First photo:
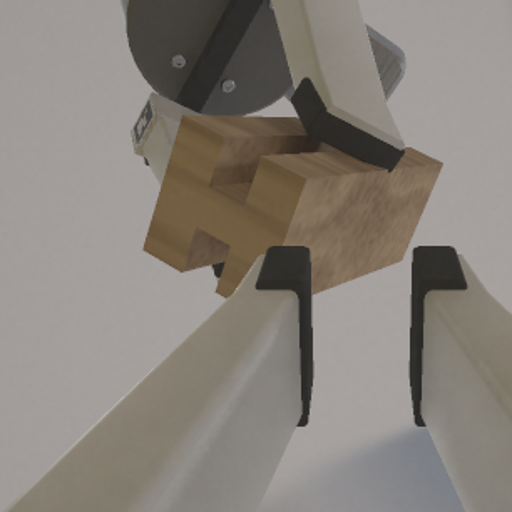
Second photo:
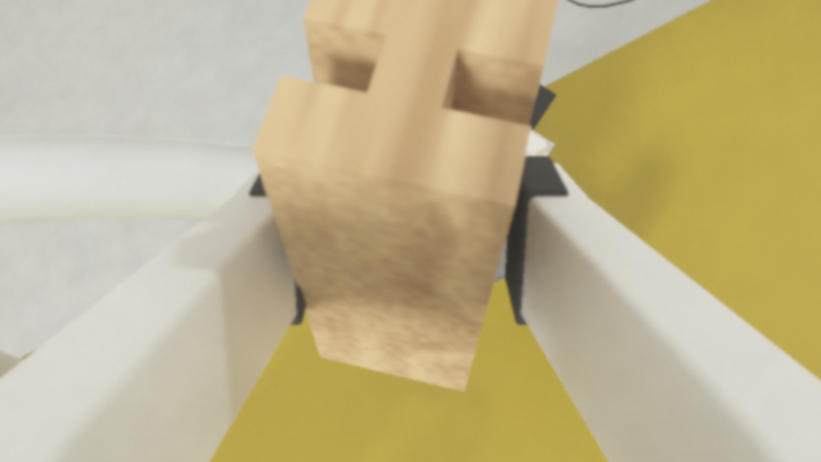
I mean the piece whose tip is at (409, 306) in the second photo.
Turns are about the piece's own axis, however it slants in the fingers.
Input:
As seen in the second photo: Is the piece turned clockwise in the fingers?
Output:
yes
